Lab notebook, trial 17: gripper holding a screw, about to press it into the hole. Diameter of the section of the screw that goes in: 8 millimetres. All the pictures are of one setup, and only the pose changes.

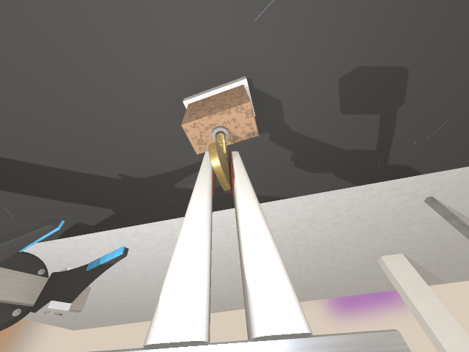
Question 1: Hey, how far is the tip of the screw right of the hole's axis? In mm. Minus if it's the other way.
0
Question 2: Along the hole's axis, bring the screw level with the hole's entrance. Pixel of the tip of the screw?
[220, 135]

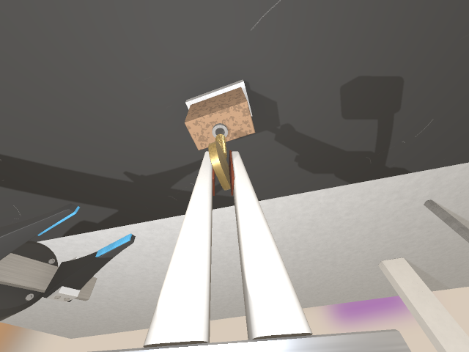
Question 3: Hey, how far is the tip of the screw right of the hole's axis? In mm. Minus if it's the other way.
0
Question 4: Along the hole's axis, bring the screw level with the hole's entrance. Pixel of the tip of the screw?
[220, 128]

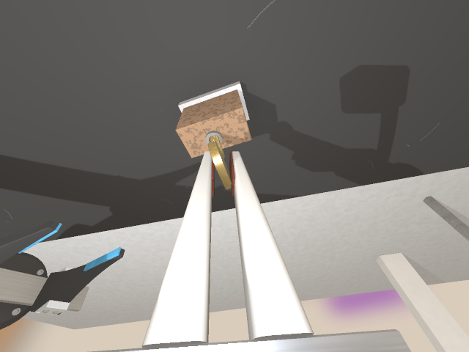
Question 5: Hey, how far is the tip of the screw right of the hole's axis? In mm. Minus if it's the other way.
0
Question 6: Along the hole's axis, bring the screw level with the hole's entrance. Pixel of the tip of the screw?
[214, 137]

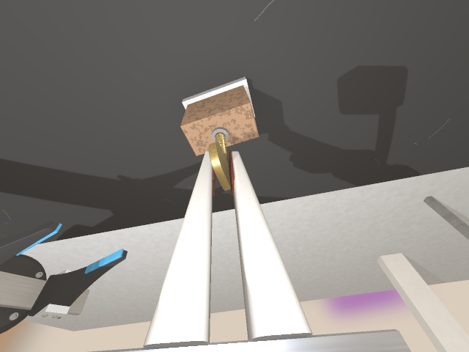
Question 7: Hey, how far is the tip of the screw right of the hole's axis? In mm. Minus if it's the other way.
0
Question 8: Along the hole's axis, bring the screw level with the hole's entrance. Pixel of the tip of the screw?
[220, 136]

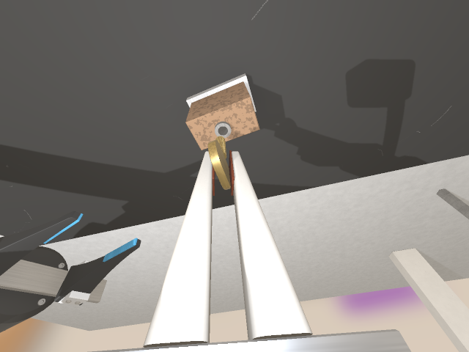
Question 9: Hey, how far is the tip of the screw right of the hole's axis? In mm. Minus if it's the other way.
-3
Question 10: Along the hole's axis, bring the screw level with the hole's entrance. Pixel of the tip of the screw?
[219, 133]

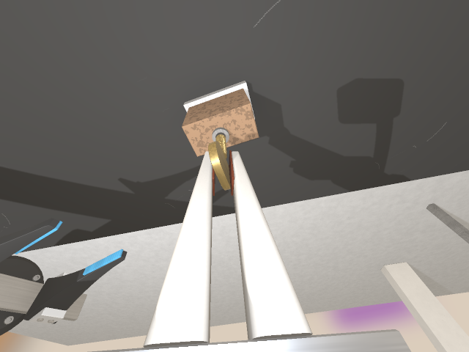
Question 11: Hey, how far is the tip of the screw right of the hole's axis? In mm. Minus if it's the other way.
0
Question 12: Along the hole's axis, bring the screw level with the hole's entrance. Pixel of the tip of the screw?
[220, 137]

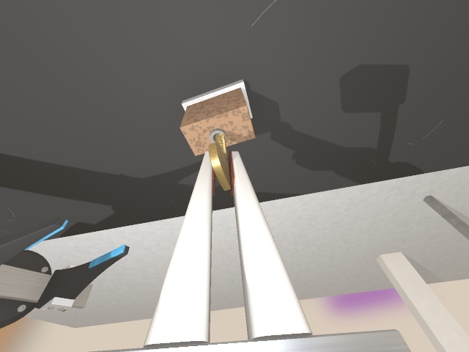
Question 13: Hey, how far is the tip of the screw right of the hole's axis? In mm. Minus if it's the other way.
+2
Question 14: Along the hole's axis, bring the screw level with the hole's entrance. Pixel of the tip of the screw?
[220, 133]
